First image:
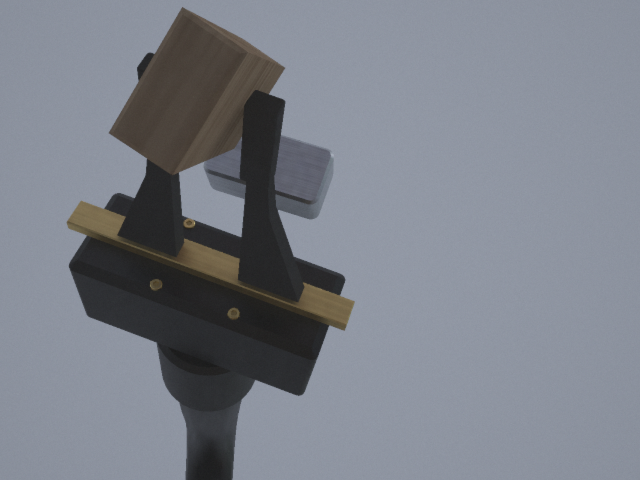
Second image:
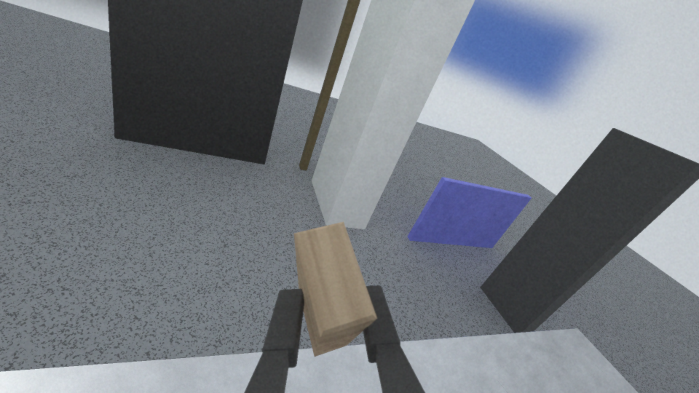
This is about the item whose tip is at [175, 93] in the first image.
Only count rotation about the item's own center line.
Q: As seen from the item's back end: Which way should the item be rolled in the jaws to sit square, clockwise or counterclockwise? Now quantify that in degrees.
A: 15° clockwise
